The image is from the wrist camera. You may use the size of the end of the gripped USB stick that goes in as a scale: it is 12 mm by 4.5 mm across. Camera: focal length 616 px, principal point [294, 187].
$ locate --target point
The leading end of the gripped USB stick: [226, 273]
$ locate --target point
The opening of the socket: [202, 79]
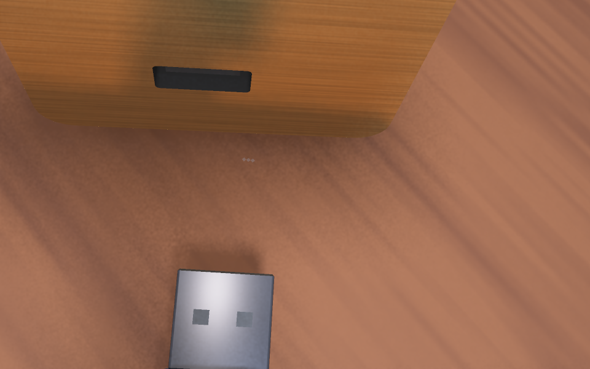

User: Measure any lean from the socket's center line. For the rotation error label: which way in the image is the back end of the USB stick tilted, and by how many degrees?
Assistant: Left, 2.5°
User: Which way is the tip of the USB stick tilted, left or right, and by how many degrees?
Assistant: Right, 2.5 degrees
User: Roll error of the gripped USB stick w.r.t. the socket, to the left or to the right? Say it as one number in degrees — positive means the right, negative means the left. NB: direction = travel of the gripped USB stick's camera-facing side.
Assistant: -0.4
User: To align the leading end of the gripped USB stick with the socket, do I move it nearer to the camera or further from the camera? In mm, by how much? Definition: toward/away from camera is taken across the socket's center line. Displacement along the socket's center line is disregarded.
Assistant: Nearer, 7.5 mm
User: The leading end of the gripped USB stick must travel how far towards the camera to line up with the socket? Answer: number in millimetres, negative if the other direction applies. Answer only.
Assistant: 7.5
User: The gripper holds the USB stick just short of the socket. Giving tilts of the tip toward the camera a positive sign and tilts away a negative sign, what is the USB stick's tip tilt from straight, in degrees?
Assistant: +9.5°
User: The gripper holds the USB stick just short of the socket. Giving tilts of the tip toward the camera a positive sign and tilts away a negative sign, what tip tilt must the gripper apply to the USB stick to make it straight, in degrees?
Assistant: -9.5°
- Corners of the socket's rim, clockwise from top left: [152, 65], [252, 71], [249, 92], [155, 87]
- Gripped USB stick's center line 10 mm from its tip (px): [220, 354]
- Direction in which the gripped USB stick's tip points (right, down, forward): [0.05, -0.97, 0.25]
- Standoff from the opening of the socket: 23.9 mm
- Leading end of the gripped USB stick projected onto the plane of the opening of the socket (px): [231, 110]
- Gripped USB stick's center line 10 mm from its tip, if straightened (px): [224, 353]
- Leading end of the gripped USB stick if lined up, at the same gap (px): [193, 254]
